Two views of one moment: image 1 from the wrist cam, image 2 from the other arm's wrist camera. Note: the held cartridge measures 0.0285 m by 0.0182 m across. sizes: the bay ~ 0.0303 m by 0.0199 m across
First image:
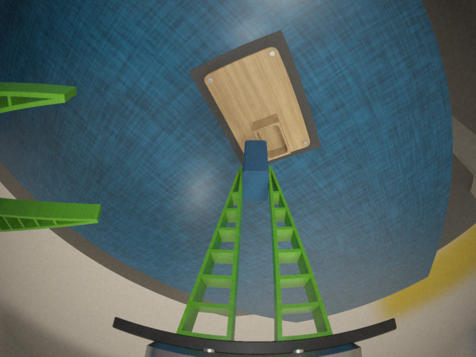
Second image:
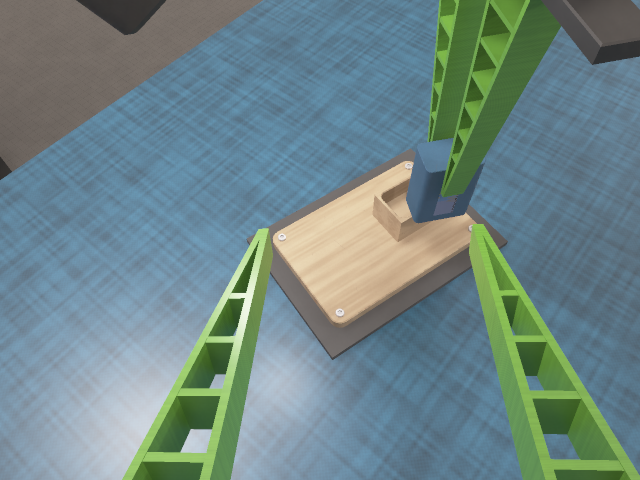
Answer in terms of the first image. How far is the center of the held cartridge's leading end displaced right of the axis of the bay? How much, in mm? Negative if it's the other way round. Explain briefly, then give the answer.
Leading end at (255, 154), bay at (272, 142)
Gap along the axis ≈ 7.3 mm
Pushed straight in, it lands at (255, 149)
Its miss has a component of 17.6 px left
Scale that way ≈ 1.13 px/mm
Offset = 17.6 / 1.13 = 15.6 mm
=> -15.6
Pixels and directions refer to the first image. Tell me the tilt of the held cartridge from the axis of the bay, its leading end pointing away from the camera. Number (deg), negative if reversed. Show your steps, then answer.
Leading end at (255, 154)
30 mm back along its center line: (255, 176)
If it were straight, that would be at (256, 176)
The difference has a component of 0.1 px farther from the camera
At about 1.02 px/mm, that's 0.1 / 1.02 = 0.1 mm
Its rear end leans asin(0.1 / 30) = 0° that way
=> 0
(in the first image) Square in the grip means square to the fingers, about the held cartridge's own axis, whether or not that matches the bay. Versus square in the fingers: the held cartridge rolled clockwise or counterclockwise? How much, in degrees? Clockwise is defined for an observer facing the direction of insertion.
Clockwise, 1°
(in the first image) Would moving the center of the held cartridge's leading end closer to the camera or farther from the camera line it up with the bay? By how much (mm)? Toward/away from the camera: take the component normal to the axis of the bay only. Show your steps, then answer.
The first image: leading end at (255, 154), bay at (272, 142)
The second image: leading end at (435, 205), bay at (411, 194)
Let g be the gap along the axis, d the offset away from the first image's camera, and s the offset to the right in the first image
s ≈ -15.6 mm
In the first image it looks 7.7 mm out along the axis: 0.51 g + 0.85 d + 0.07 s = 7.7
In the second image it looks 13.2 mm across the axis (right is positive): 0.85 d - 0.53 s = 13.2
Solving: g = 7.6 mm, d = 5.8 mm
=> Closer, 5.8 mm
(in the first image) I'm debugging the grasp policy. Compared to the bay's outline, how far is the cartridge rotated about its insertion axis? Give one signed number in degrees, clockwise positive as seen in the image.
22°
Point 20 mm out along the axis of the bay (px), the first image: (274, 155)
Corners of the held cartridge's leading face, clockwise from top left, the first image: (244, 139), (266, 140), (265, 167), (245, 167)
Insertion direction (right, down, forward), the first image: [0.07, -0.63, 0.78]
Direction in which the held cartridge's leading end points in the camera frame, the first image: [0.08, -0.63, 0.77]
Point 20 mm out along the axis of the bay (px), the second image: (416, 170)
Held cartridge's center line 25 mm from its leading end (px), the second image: (444, 175)
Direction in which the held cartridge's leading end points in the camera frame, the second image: [0.01, 0.53, 0.85]
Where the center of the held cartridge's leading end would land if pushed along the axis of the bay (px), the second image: (433, 213)
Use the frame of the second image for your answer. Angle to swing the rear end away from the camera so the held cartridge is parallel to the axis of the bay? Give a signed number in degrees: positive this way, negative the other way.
0
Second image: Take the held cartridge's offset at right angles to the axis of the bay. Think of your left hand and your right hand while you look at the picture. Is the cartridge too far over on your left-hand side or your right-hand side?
It's too far over on the right-hand side.
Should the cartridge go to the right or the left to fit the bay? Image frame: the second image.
It should go to the left.
